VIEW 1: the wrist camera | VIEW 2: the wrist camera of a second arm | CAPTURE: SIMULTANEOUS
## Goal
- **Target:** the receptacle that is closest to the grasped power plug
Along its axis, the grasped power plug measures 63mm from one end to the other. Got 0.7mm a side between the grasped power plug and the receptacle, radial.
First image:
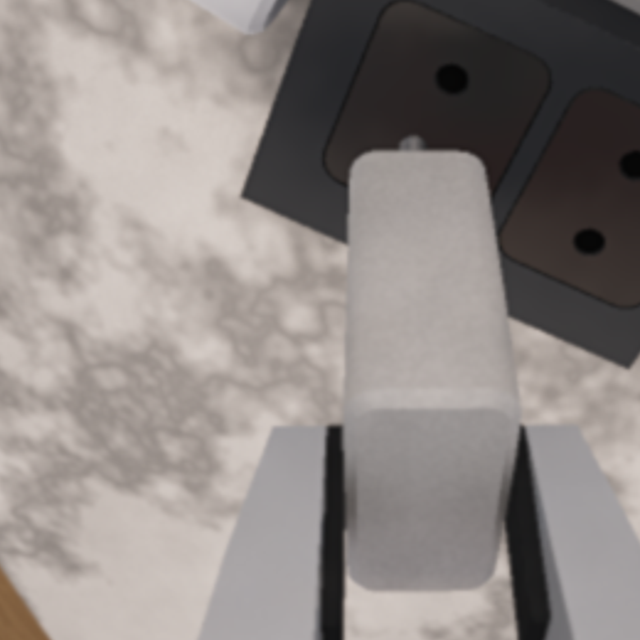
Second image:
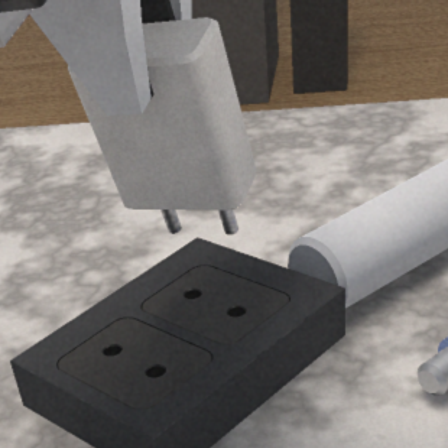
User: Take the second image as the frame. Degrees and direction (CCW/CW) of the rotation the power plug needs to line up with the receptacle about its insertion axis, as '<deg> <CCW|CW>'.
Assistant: 20 CW
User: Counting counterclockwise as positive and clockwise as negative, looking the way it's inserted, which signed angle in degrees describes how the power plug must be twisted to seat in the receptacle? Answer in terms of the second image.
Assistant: -20°
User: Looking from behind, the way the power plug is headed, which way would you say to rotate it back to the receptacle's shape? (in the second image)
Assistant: Clockwise.
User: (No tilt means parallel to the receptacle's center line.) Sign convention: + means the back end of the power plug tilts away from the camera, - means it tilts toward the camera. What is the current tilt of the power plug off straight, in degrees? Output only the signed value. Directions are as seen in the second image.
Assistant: -10
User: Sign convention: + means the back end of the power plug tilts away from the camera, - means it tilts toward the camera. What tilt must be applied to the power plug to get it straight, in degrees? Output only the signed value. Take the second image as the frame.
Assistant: +10
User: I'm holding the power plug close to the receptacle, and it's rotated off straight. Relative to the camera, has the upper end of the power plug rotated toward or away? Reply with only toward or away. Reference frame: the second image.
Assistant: toward
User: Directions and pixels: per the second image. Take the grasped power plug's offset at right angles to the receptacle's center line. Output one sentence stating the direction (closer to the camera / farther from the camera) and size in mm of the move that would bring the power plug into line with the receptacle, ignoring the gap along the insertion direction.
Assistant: Move it 0.9 mm farther from the camera.
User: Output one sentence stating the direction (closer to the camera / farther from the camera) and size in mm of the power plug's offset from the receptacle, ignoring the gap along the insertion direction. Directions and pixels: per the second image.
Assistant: The power plug is 0.9 mm closer to the camera.
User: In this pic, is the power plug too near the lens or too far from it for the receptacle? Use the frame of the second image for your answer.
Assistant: Too near
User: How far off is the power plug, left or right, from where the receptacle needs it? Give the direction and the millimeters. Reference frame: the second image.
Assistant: 0.9 mm left
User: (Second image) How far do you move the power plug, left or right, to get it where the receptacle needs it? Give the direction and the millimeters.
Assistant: 0.9 mm right
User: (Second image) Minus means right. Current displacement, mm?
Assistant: 0.9 mm
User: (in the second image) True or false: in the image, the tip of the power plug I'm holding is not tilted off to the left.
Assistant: True
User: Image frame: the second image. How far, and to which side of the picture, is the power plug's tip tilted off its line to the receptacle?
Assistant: 10° to the right
